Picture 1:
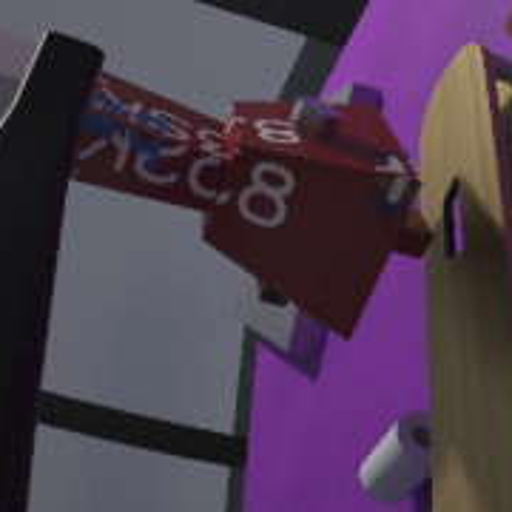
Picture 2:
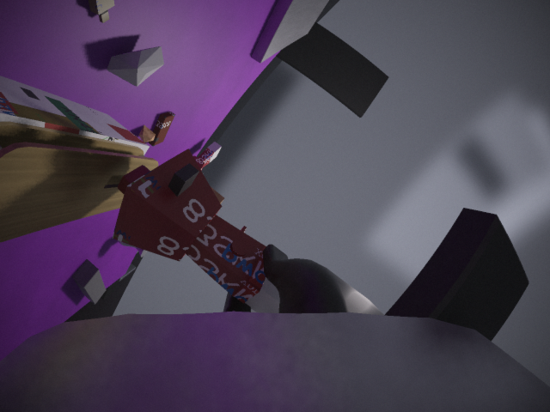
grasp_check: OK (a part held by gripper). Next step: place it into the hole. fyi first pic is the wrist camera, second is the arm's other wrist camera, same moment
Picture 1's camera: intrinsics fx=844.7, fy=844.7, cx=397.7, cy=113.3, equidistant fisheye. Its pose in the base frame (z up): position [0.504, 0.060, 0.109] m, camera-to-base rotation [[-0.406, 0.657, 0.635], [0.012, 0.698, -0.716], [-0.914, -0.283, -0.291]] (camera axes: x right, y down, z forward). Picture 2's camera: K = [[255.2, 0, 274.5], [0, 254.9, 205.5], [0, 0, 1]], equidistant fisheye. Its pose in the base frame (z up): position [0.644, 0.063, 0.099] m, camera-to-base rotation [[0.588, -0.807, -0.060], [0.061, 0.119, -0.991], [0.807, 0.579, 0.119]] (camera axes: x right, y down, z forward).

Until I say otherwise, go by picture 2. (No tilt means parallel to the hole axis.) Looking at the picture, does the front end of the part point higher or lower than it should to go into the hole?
higher
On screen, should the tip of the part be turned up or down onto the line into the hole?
down
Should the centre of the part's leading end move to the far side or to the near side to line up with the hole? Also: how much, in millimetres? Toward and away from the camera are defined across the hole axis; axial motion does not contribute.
1.2 mm to the far side
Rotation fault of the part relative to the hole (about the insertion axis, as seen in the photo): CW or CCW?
CCW
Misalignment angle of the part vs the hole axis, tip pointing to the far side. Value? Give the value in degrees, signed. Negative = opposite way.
-1
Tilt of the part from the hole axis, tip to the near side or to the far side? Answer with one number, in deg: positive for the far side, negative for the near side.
-1
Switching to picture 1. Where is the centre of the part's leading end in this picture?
x=417, y=230
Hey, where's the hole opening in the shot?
x=451, y=220
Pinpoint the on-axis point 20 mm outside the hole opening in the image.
x=347, y=192
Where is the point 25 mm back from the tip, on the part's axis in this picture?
x=290, y=190
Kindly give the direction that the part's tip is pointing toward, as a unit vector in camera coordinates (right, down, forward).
[0.89, 0.32, 0.32]
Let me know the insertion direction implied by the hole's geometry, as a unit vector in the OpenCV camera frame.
[0.91, 0.28, 0.29]
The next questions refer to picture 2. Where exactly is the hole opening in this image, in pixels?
x=117, y=181
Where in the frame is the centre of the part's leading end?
x=131, y=174
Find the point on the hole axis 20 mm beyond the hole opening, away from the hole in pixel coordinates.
x=151, y=209
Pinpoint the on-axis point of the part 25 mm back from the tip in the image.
x=175, y=212
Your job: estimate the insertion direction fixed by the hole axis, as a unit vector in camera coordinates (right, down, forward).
[-0.81, -0.58, -0.12]
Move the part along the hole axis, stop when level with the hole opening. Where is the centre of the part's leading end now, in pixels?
x=124, y=169
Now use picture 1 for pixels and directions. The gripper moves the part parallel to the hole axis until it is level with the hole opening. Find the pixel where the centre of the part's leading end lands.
x=437, y=235
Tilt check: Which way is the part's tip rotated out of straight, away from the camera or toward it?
The tip is rotated 2° away from the camera.
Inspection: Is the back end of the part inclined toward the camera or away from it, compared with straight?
The back end is inclined 2° toward the camera.
